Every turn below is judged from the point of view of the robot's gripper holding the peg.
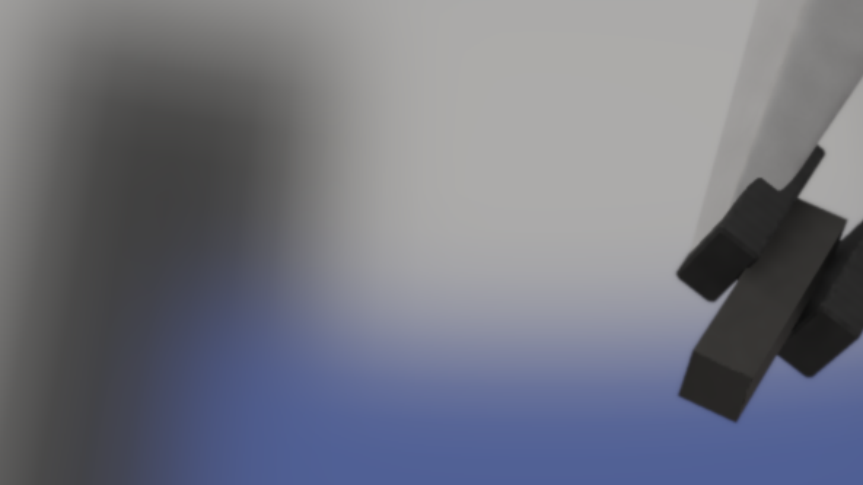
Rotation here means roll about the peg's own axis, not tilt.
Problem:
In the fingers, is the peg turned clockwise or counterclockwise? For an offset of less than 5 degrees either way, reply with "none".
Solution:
clockwise
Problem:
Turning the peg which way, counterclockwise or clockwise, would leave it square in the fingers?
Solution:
counterclockwise
